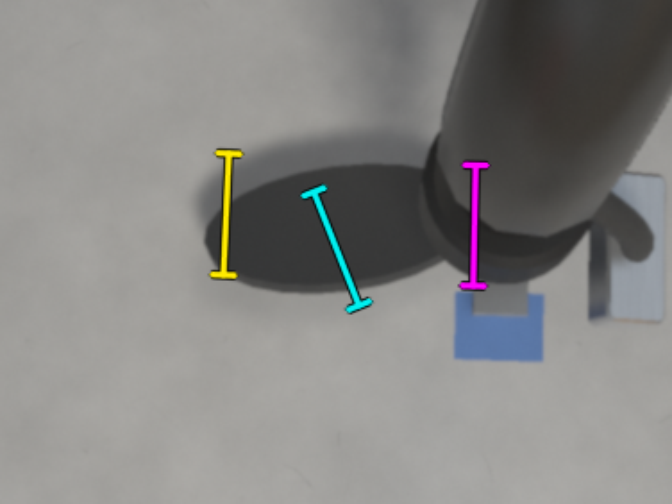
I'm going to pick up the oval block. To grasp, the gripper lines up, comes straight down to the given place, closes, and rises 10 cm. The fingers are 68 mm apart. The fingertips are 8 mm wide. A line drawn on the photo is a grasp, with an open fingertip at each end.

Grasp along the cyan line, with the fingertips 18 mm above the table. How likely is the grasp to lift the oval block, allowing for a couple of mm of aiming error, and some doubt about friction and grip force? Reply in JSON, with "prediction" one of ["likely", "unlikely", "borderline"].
{"prediction": "unlikely"}
